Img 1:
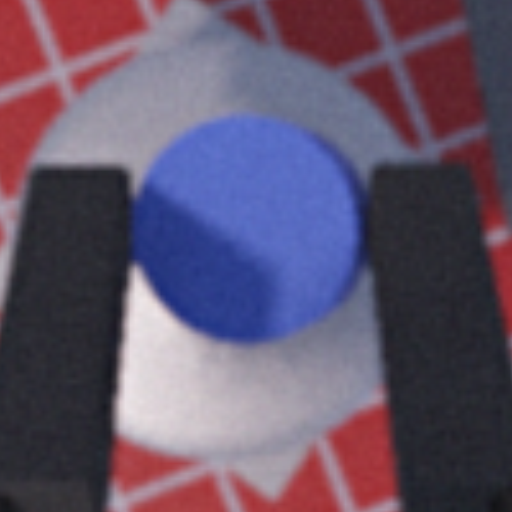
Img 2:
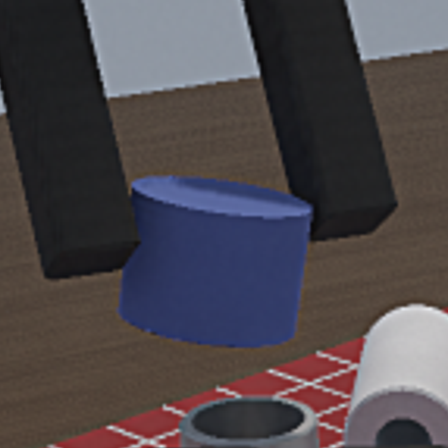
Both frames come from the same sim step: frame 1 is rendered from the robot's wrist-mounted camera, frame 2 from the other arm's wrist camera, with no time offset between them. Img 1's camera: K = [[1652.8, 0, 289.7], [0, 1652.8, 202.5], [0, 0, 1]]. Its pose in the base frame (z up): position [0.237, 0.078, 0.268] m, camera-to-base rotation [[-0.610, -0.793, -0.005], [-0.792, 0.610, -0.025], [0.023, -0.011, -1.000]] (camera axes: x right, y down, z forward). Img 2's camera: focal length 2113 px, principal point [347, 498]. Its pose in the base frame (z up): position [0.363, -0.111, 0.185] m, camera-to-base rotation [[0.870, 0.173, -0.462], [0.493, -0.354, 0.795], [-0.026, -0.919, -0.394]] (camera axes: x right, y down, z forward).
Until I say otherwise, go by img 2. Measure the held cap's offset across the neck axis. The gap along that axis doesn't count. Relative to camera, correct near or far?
Far

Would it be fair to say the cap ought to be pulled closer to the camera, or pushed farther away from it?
pushed

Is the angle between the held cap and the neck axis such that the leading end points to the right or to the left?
left

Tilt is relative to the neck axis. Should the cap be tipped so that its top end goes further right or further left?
left

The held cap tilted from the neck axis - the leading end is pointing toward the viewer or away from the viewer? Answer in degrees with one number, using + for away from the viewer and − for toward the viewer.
-4

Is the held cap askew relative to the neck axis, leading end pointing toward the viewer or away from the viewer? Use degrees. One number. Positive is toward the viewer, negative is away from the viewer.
+4

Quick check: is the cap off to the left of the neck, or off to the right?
It's off to the left.

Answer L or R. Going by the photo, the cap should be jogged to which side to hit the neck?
R
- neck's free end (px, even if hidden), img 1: [217, 253]
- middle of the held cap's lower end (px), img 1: [271, 227]
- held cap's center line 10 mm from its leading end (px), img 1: [251, 229]
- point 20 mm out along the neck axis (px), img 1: [213, 257]
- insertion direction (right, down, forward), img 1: [-0.02, 0.01, 1.00]
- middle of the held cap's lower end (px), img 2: [206, 323]
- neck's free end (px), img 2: [248, 419]
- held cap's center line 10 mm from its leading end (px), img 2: [217, 236]
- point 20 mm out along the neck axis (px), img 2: [240, 254]
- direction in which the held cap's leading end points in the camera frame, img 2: [-0.14, 0.94, 0.31]
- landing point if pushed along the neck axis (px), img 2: [212, 434]
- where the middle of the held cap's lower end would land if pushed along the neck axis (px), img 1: [269, 226]
